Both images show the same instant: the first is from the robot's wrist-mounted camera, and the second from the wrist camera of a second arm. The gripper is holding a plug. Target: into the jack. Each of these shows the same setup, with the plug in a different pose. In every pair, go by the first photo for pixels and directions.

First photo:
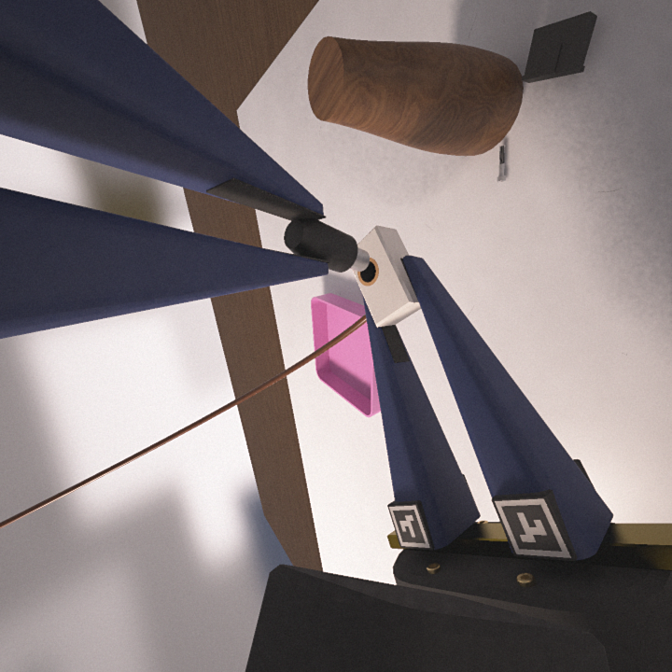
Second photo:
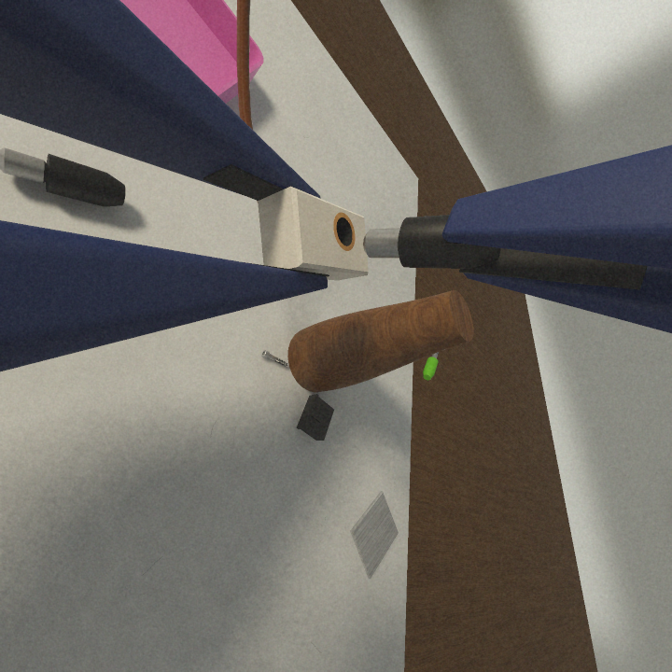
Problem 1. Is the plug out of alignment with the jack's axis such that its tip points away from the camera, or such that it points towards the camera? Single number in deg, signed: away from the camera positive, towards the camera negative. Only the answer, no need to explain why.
5

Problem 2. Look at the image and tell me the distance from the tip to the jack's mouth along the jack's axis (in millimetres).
8.1 mm

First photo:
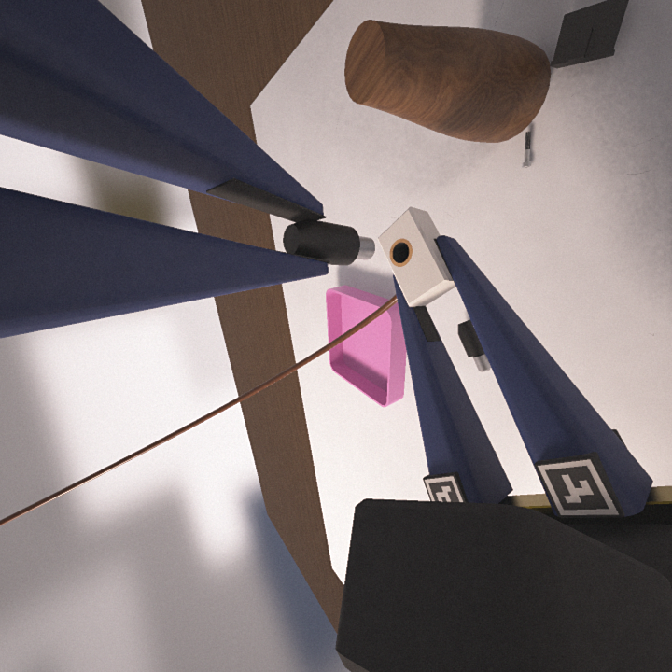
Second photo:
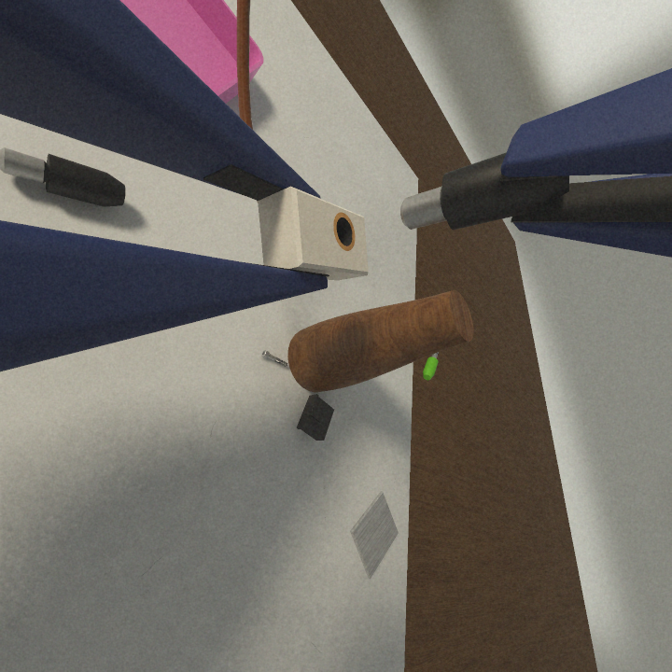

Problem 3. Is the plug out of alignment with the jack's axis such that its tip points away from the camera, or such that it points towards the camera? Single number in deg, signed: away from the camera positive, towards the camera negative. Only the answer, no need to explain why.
0

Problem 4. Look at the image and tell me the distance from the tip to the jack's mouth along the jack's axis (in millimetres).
22.9 mm

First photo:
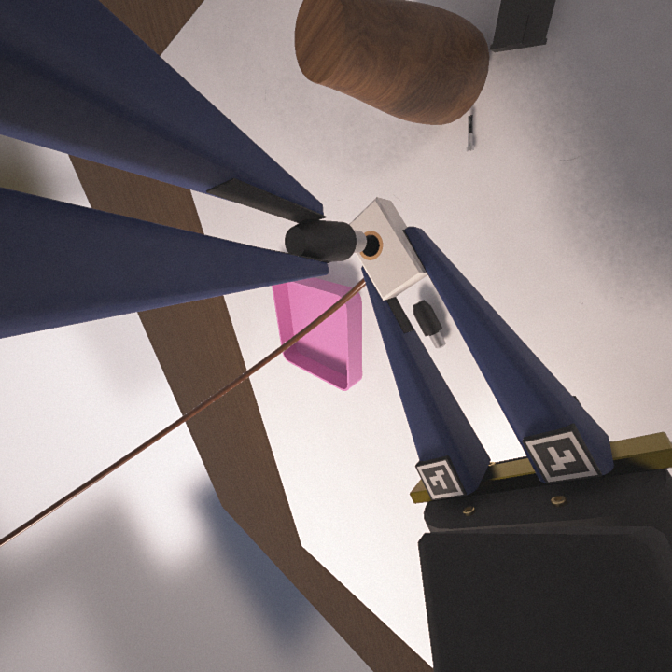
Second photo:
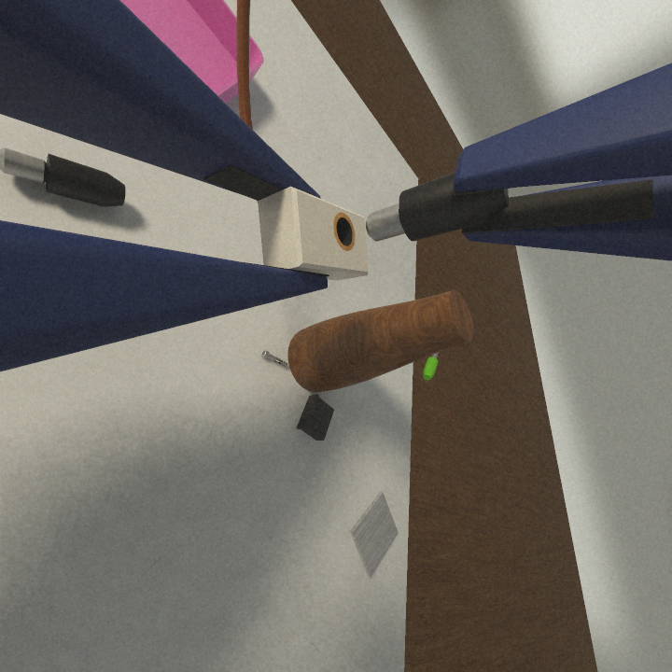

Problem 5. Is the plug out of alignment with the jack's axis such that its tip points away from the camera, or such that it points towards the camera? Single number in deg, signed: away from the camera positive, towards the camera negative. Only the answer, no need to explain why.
-2

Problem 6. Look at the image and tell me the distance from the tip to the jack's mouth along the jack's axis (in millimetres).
9.6 mm
